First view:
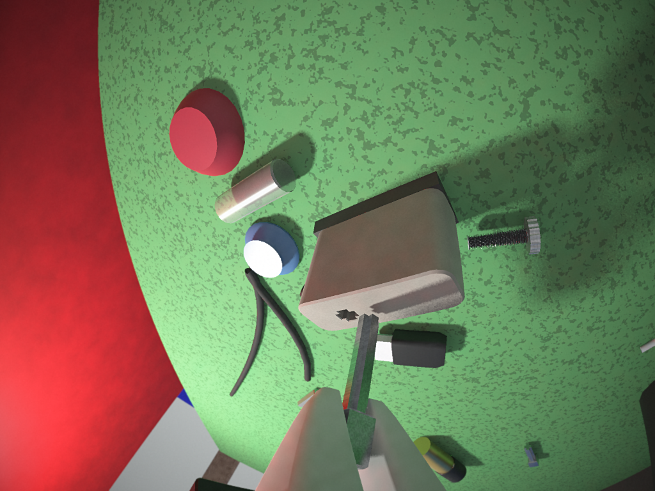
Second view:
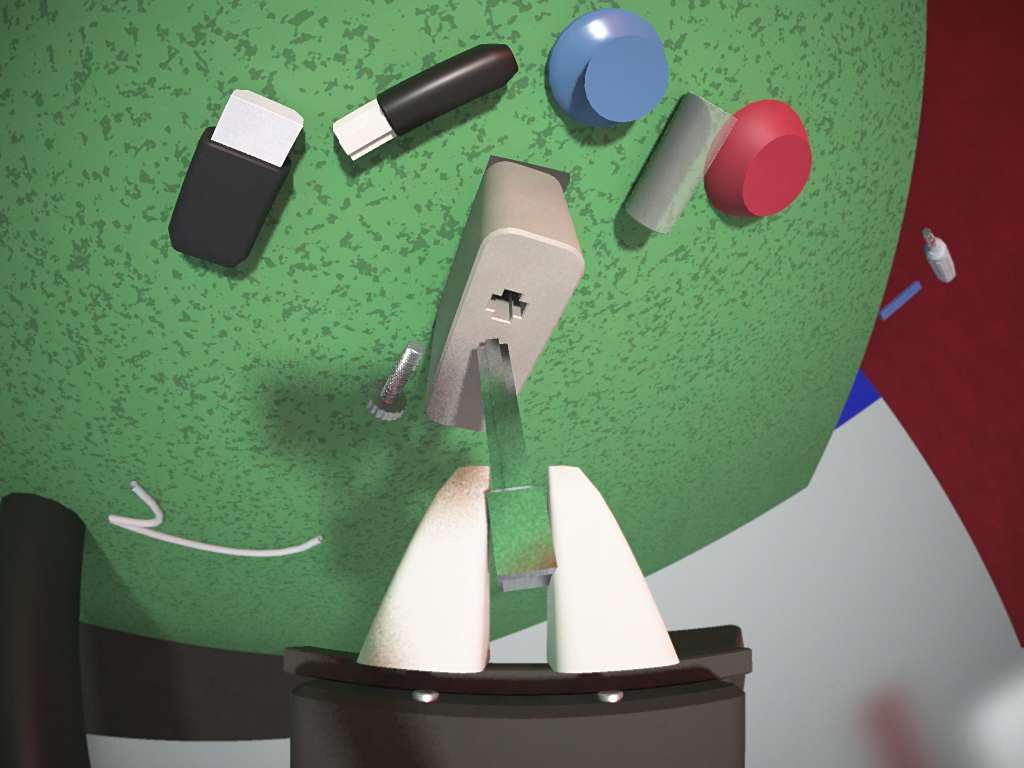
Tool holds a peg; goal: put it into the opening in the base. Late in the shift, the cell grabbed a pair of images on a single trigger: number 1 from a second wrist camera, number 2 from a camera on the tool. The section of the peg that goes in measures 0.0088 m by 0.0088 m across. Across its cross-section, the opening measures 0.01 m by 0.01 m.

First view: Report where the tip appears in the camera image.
[369, 319]
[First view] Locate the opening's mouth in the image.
[347, 315]
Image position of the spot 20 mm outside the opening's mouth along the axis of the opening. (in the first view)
[340, 353]
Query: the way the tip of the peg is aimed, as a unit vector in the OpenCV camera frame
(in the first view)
[0.21, -0.62, 0.75]
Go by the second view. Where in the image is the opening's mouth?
[507, 306]
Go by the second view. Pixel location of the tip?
[492, 348]
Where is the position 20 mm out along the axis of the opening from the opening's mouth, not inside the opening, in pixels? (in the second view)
[509, 355]
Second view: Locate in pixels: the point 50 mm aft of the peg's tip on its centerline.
[516, 513]
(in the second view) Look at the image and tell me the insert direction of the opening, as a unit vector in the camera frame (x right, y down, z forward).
[-0.03, -0.72, 0.70]
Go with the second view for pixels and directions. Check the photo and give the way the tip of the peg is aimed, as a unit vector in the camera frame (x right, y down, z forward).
[-0.13, -0.78, 0.61]
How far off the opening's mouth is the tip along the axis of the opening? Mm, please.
4 mm
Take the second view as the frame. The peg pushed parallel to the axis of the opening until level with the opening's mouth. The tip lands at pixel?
[492, 339]
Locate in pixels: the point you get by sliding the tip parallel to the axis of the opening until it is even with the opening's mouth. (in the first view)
[370, 311]
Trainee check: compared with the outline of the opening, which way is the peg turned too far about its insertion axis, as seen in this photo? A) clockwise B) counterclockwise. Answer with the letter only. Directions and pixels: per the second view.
B
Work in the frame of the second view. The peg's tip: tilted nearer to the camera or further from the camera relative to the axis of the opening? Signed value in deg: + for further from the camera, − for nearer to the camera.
-6
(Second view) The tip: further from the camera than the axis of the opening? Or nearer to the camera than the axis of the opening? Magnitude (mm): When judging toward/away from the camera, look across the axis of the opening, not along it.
further, 12 mm
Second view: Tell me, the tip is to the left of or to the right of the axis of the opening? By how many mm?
left, 4 mm
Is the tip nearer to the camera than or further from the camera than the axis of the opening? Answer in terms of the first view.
nearer
